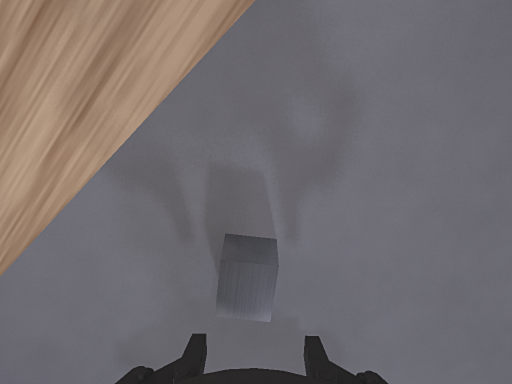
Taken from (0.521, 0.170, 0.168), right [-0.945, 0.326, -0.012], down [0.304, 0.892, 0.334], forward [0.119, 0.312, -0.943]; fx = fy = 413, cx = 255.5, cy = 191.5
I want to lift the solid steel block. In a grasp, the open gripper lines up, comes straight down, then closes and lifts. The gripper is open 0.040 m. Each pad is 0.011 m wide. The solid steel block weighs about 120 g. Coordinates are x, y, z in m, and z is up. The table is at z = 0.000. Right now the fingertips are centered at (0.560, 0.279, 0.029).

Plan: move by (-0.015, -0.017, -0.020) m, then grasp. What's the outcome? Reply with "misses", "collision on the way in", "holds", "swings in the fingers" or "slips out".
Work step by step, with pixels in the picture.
Open fingertips: (229, 274) and (320, 276)
Their height above the table: 0.009 m
Way in: a finger hits the solid steel block at (215, 305).
Answer: collision on the way in

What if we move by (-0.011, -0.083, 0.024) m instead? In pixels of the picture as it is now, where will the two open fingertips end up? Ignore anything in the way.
(129, 168) and (267, 171)

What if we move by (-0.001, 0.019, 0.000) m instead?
(225, 378) and (320, 380)

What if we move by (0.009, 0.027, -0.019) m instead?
(214, 367) and (297, 369)

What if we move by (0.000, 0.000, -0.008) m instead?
(208, 332) and (302, 334)

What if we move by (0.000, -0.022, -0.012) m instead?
(191, 284) and (286, 286)
